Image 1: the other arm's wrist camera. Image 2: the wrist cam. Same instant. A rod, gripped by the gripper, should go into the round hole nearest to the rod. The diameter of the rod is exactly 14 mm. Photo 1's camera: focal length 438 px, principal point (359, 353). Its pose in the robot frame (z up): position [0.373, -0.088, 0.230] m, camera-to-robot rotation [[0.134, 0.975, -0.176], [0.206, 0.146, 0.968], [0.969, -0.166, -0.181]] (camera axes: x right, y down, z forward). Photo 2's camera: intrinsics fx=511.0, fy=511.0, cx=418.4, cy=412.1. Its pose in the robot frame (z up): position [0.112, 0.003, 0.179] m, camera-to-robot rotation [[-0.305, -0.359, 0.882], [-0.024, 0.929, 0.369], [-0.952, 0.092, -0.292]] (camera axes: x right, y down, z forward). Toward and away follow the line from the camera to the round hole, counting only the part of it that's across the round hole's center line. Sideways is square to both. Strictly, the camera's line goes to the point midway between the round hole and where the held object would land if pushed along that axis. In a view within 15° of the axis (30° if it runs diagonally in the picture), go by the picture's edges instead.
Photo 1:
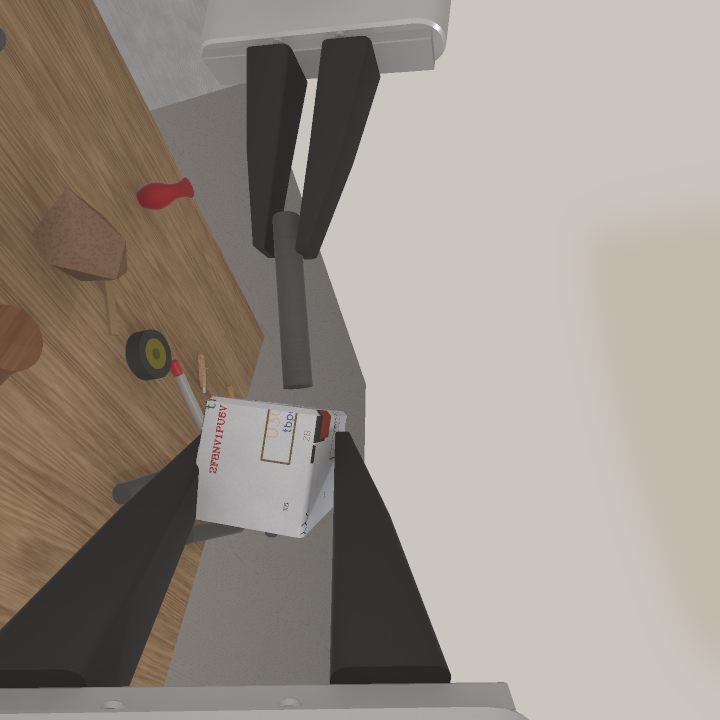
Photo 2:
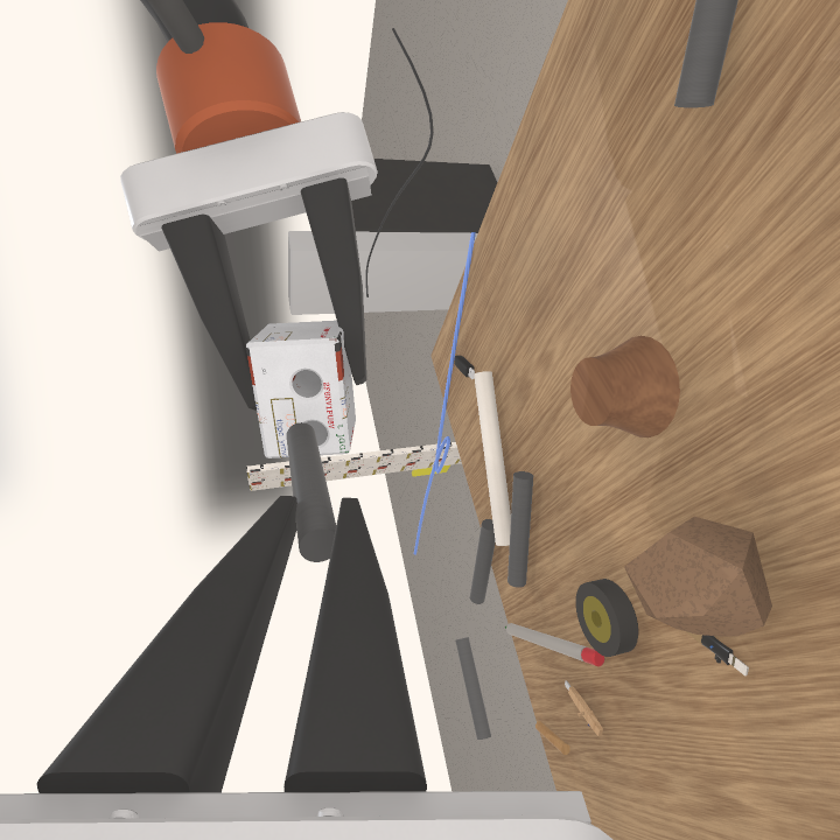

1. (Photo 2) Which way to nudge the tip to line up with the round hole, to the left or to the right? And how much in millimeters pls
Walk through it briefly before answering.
Tip at (300, 435), round hole at (313, 434)
Gap along the axis ≈ 8.8 mm
Pushed straight in, it lands at (303, 428)
Its miss has a component of 10.9 px to the left
Scale that way ≈ 1.99 px/mm
Offset = 10.9 / 1.99 = 5.5 mm
Answer: Right, 5.5 mm
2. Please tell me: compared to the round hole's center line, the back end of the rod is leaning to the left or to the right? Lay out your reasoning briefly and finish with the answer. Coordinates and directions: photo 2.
Tip at (300, 435)
50 mm back along its center line: (309, 488)
If it were straight, that would be at (279, 486)
The difference has a component of 29.0 px to the right
At about 2.5 px/mm, that's 29.0 / 2.5 = 11.6 mm
Its back end leans asin(11.6 / 50) = 13° that way, so its tip points to the left
Answer: Right
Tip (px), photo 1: (298, 386)
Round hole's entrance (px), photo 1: (289, 404)
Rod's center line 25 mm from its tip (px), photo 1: (294, 335)
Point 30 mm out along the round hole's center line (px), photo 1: (298, 343)
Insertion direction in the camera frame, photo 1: [-0.13, 0.98, -0.12]
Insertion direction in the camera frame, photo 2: [-0.04, -0.37, 0.93]
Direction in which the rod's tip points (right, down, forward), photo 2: [-0.28, -0.39, 0.88]
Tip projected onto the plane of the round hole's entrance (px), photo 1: (295, 405)
